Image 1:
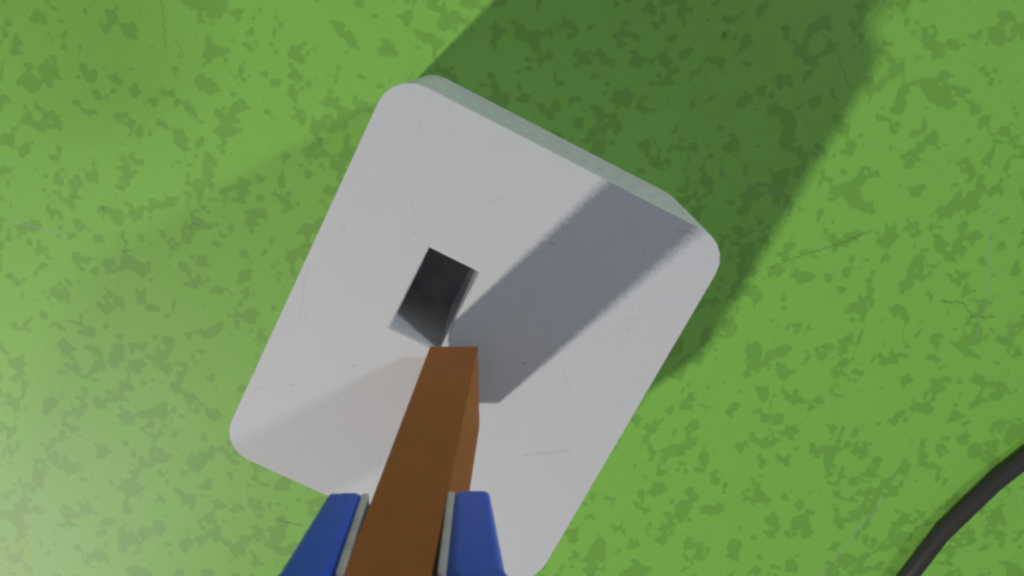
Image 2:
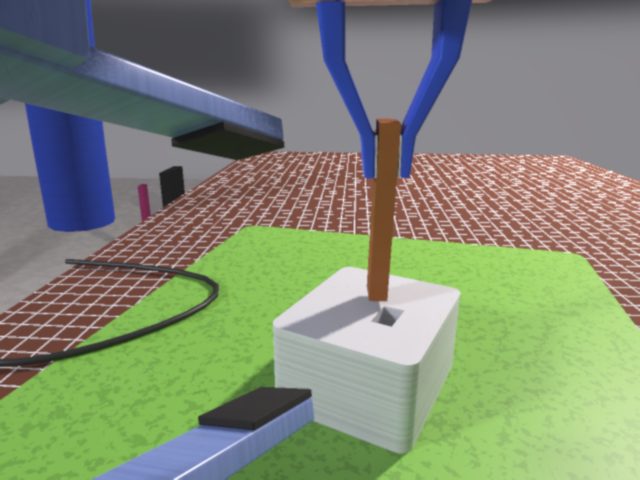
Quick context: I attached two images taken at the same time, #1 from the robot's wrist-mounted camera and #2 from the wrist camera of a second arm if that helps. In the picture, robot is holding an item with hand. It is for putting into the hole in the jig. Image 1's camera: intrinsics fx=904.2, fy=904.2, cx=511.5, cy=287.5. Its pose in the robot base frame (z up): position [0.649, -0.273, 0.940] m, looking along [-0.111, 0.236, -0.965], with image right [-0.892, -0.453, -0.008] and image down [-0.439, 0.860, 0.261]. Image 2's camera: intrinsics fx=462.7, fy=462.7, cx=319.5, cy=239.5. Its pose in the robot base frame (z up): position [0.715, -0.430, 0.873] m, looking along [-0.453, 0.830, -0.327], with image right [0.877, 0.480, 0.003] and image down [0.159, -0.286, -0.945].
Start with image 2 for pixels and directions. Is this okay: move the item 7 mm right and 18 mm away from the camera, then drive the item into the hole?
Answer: No. That move goes the wrong way. Turn the item 28° clockwise, as seen from its back end. Move the item 7 mm right and 18 mm towards the camera. Then push it straight in.
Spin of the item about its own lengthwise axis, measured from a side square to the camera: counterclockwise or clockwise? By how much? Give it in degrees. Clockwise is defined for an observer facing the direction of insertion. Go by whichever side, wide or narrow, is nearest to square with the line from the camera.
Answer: counterclockwise, 7°
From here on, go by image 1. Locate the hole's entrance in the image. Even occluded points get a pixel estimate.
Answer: (434, 299)
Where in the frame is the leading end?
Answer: (455, 386)
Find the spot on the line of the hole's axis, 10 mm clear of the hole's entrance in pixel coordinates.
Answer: (429, 313)
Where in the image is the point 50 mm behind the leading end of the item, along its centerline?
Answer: (429, 490)
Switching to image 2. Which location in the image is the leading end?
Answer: (376, 293)
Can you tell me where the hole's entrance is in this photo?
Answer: (387, 315)
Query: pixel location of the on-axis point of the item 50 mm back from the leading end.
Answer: (382, 210)
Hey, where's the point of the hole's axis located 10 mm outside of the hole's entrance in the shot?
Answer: (388, 298)
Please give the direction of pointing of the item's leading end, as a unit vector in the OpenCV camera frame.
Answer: [-0.02, 0.93, 0.36]
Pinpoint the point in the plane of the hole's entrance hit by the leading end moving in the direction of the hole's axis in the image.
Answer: (376, 300)
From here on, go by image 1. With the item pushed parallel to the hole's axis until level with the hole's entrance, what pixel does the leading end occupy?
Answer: (456, 379)
